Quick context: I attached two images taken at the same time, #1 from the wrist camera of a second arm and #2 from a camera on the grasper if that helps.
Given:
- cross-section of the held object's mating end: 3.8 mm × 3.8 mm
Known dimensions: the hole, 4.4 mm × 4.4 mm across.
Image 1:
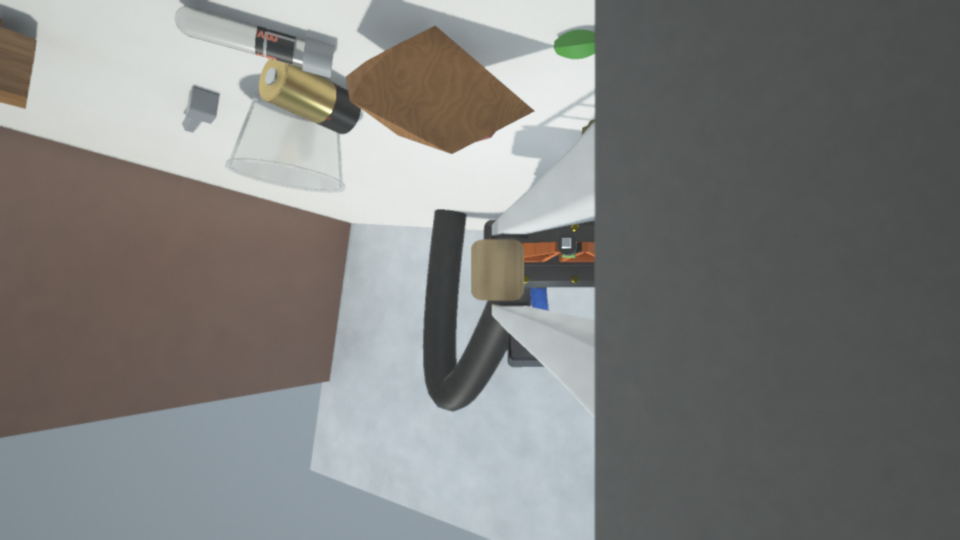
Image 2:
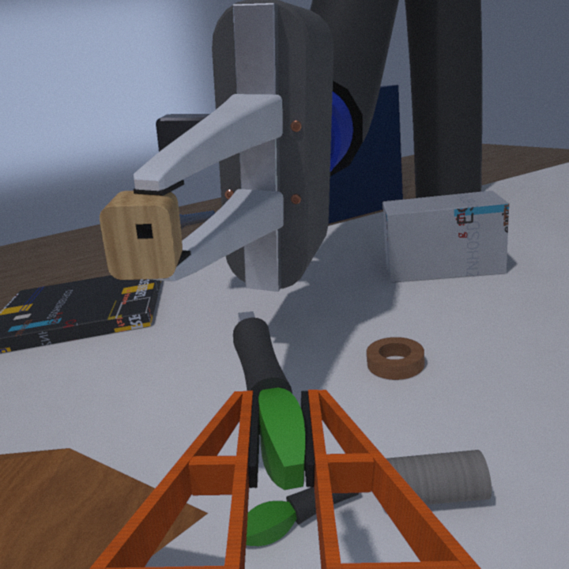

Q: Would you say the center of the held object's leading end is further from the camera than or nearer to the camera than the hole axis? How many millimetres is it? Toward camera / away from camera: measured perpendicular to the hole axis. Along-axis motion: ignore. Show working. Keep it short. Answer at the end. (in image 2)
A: Tip at x=245, y=318, hole at x=144, y=231
Gap along the axis ≈ 23.3 mm
Pushed straight in, it lands at x=246, y=279
Its miss has a component of 20.1 px further from the camera
Scale that way ≈ 3.27 px/mm
Offset = 20.1 / 3.27 = 6.1 mm
So: 6.1 mm further
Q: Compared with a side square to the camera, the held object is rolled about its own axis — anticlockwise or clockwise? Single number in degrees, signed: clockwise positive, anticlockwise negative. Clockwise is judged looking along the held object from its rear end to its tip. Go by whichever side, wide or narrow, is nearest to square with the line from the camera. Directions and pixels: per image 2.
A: 12
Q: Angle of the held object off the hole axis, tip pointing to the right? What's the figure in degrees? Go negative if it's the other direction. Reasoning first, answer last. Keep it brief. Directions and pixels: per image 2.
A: Tip at x=245, y=318
50 mm back along its center line: x=291, y=469
If it were straight, that would be at x=242, y=473
The difference has a component of 45.9 px to the right
At about 6.17 px/mm, that's 45.9 / 6.17 = 7.4 mm
Its rear end leans asin(7.4 / 50) = 9° that way, so its tip points to the left
So: -9
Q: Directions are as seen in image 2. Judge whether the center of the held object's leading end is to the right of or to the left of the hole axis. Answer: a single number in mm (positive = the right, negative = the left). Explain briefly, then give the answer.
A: Tip at x=245, y=318, hole at x=144, y=231
Gap along the axis ≈ 23.3 mm
Pushed straight in, it lands at x=246, y=279
Its miss has a component of 110.9 px to the right
Scale that way ≈ 3.6 px/mm
Offset = 110.9 / 3.6 = 30.8 mm
So: 30.8
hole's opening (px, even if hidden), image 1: x=503, y=278
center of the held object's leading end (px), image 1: x=566, y=242
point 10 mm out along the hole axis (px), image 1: x=503, y=278
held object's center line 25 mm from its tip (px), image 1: x=567, y=245
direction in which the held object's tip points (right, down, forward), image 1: [-0.22, 0.01, -0.98]
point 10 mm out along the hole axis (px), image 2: x=136, y=244
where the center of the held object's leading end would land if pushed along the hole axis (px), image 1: x=573, y=239
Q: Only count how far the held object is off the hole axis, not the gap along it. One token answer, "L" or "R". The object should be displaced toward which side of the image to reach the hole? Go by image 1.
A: L
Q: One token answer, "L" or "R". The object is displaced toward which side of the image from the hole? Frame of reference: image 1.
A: R
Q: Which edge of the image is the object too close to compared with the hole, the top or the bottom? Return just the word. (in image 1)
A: top
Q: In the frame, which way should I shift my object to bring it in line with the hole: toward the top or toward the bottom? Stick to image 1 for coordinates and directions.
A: bottom
